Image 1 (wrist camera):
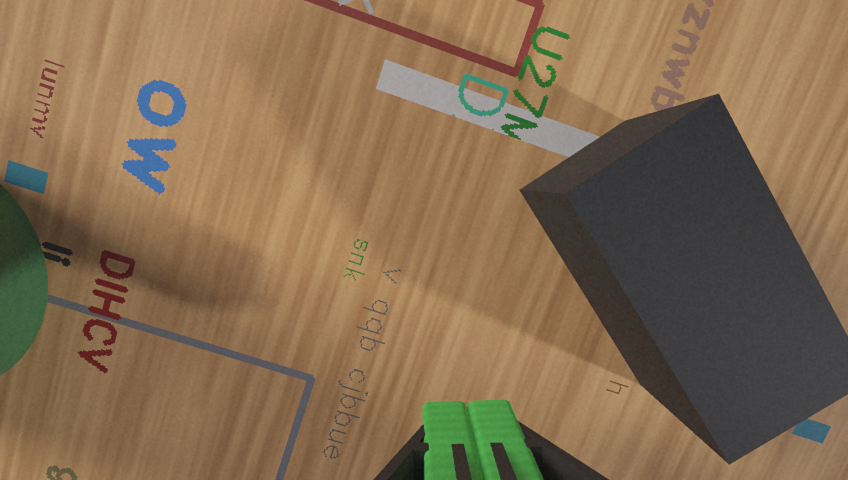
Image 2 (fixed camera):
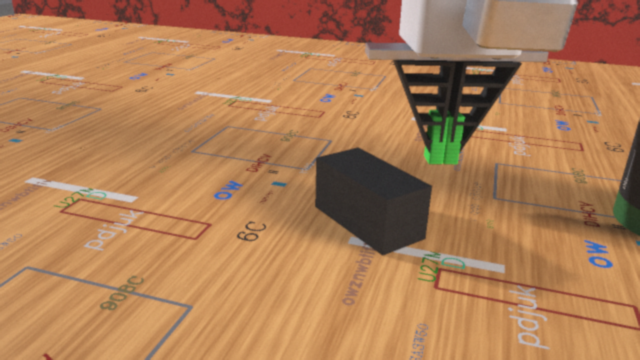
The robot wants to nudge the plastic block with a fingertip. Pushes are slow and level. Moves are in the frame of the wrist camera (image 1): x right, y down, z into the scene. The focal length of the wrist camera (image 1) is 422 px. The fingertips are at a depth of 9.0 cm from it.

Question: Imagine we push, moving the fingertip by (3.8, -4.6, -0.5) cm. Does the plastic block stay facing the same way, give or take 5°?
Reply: No.

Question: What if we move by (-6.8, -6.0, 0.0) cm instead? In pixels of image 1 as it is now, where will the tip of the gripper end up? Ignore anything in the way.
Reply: (147, 148)
